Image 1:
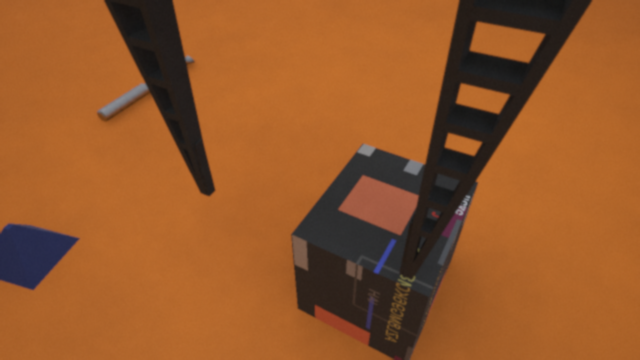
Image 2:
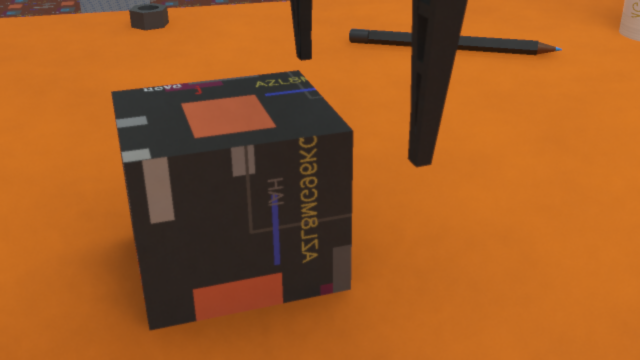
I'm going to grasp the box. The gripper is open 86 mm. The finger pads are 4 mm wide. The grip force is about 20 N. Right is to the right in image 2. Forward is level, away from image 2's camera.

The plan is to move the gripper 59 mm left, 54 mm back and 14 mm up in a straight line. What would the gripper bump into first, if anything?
Nothing
